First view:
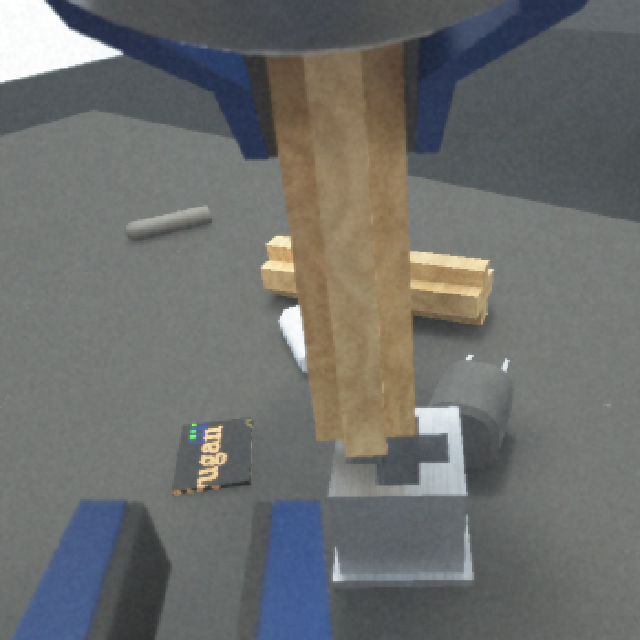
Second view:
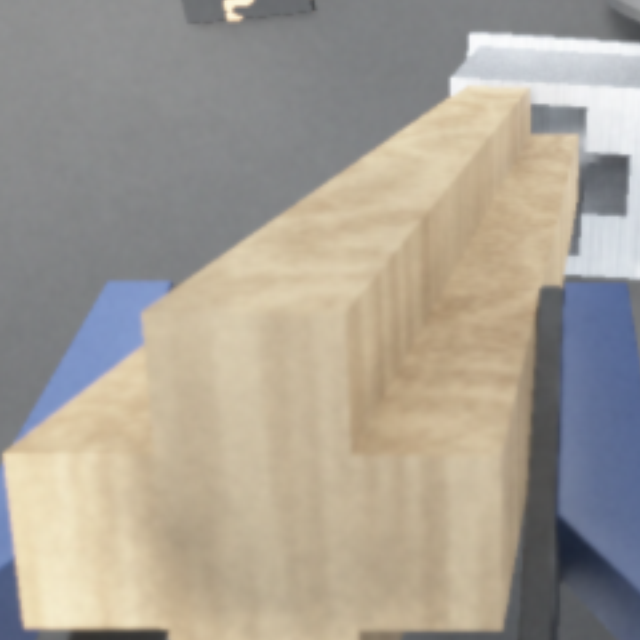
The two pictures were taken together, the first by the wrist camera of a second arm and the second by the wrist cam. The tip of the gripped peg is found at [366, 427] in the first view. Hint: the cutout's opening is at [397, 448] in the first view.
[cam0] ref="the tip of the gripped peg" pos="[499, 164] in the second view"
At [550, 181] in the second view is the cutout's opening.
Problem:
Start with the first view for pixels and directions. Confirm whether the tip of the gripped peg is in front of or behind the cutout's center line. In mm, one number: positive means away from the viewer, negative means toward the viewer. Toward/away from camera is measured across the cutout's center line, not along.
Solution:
4.4
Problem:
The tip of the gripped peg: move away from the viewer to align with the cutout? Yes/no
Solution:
No
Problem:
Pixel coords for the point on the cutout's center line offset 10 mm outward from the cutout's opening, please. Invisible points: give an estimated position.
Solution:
[396, 418]
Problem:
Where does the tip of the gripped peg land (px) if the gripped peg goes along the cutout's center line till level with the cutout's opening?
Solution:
[367, 439]
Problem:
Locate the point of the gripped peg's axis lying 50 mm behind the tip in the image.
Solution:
[350, 234]
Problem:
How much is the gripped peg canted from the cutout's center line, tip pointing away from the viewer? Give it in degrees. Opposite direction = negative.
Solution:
-6.0
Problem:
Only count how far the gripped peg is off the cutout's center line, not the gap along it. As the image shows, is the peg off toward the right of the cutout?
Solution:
No
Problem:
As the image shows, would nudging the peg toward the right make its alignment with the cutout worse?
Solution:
No
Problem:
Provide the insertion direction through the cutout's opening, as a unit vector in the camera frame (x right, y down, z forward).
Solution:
[0.06, 0.79, 0.62]
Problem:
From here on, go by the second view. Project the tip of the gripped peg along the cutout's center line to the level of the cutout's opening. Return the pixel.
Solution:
[502, 156]
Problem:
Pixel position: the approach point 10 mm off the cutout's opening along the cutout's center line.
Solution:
[545, 202]
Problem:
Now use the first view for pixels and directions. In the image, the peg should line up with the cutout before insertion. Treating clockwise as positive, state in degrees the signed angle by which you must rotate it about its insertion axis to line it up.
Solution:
+2.8°
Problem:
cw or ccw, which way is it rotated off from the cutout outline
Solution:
ccw
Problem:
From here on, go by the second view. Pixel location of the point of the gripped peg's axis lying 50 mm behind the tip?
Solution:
[437, 262]
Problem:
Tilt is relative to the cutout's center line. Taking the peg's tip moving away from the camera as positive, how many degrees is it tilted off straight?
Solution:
5.8°
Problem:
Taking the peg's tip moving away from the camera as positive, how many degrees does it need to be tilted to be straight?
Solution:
-5.8°
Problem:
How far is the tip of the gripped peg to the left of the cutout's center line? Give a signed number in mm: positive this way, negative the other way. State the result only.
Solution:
8.6
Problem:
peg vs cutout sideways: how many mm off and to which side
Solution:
8.6 mm, left
